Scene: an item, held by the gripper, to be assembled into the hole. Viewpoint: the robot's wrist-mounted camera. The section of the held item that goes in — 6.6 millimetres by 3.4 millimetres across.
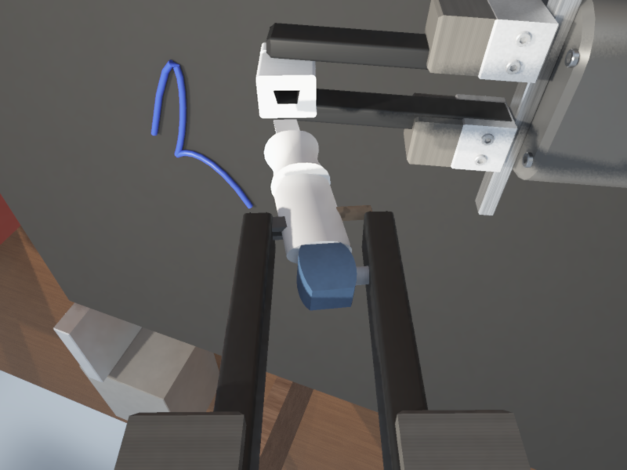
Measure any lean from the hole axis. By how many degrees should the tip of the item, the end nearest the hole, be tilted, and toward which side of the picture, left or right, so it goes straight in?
10° to the right

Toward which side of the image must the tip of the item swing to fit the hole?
Right

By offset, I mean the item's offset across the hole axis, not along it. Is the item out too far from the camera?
Yes

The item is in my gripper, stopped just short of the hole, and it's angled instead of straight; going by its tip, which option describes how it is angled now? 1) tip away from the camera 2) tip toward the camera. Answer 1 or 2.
1

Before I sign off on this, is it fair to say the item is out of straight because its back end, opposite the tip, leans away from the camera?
No
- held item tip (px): x=284, y=124
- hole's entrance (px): x=286, y=97
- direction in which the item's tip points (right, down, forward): [-0.18, -0.66, 0.73]
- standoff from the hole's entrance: 10 mm
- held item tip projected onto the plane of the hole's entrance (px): x=285, y=106
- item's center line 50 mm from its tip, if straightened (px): x=274, y=252
